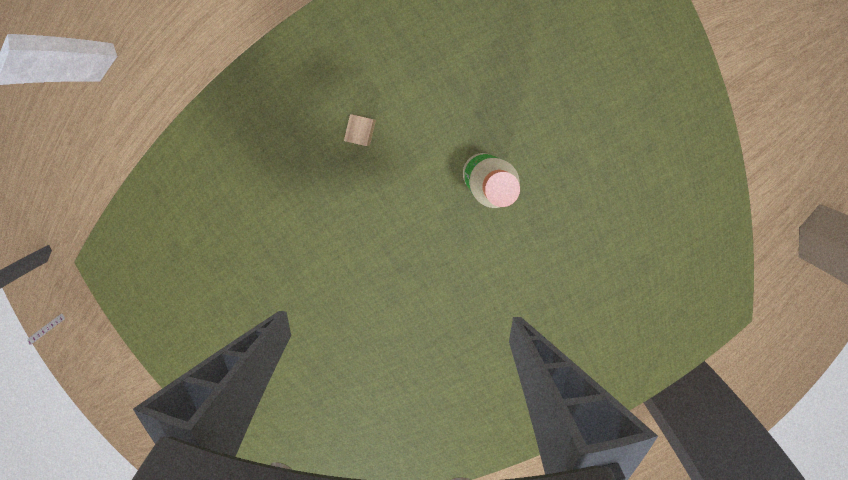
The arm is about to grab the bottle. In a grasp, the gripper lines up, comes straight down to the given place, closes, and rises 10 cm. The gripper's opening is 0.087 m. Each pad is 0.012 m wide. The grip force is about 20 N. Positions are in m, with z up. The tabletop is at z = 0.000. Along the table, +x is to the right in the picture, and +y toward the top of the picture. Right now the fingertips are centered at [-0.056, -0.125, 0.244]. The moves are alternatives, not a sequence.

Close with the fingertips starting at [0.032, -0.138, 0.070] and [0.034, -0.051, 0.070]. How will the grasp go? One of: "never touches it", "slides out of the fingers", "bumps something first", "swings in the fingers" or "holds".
slides out of the fingers

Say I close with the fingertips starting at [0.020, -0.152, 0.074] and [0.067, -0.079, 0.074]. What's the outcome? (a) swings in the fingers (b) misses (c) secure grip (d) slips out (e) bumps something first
b

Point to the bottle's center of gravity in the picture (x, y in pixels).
[490, 179]

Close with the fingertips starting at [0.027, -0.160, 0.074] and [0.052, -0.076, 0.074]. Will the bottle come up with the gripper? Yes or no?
No

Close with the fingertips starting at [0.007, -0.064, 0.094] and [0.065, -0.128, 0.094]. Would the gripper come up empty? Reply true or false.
true

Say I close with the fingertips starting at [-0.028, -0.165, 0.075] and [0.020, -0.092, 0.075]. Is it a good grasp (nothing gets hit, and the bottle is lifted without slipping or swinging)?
No.

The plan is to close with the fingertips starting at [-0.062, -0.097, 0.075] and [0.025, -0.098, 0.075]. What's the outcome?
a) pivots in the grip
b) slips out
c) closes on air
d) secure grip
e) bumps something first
e

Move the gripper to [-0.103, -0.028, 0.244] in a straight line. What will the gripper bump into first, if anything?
Nothing

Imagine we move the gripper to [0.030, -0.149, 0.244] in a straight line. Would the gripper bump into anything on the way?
No
